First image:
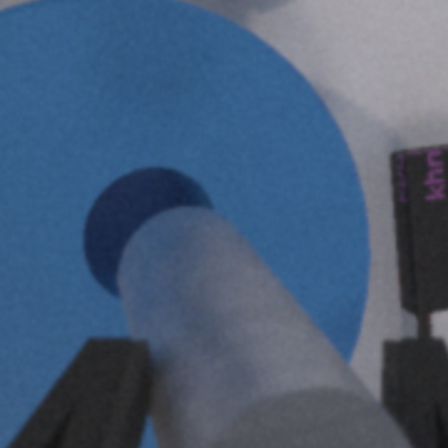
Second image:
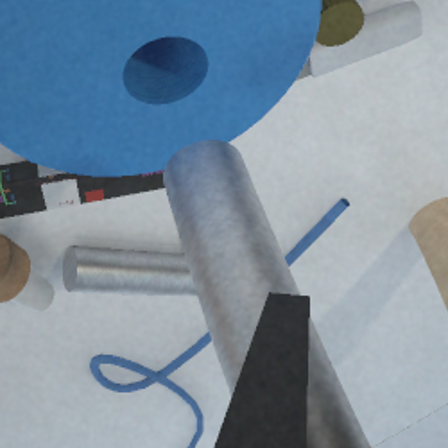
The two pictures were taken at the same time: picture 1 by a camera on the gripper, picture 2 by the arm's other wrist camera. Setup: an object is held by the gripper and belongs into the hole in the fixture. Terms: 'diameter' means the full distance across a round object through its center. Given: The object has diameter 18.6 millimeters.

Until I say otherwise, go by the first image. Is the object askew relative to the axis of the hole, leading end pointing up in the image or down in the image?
up

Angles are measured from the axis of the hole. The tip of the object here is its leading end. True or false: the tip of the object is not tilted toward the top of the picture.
False

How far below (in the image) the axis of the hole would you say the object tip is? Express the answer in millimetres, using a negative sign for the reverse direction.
-1

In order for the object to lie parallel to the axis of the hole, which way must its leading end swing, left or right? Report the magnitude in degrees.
left, 5°

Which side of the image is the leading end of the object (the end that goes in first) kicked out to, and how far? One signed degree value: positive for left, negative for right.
-5°
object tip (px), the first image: [185, 272]
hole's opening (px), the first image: [151, 234]
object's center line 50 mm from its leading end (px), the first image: [242, 387]
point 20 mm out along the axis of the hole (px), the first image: [174, 255]
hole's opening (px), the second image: [166, 71]
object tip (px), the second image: [203, 171]
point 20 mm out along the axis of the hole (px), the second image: [183, 125]
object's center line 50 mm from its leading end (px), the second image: [274, 363]
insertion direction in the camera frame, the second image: [-0.40, -0.70, 0.59]
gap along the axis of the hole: 36 mm
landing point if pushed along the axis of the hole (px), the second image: [168, 67]
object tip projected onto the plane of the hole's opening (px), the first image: [143, 232]
